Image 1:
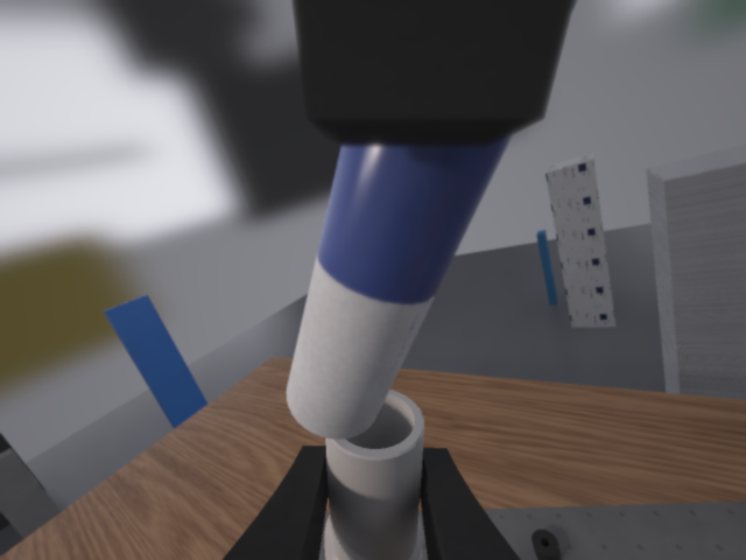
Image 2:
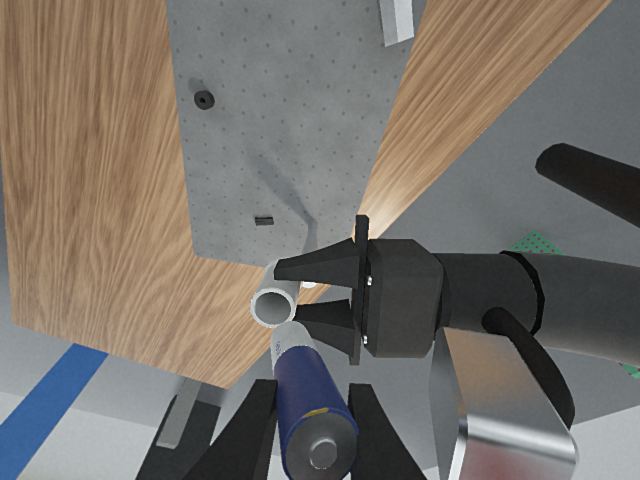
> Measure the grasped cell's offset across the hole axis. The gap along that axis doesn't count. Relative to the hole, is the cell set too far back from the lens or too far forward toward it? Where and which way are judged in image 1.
Too far forward toward the lens, 10 mm.
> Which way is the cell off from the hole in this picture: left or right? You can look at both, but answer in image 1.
left
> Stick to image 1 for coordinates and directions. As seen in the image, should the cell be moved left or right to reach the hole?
Right
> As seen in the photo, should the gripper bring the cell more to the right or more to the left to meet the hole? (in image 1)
It should bring it more to the right.
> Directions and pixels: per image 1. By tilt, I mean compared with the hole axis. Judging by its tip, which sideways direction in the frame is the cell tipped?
Left
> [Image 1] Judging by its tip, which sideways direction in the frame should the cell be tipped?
Right
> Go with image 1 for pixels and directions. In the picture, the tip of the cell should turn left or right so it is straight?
right
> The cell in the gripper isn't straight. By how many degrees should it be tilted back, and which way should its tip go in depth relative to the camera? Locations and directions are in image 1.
15°, tip toward the camera
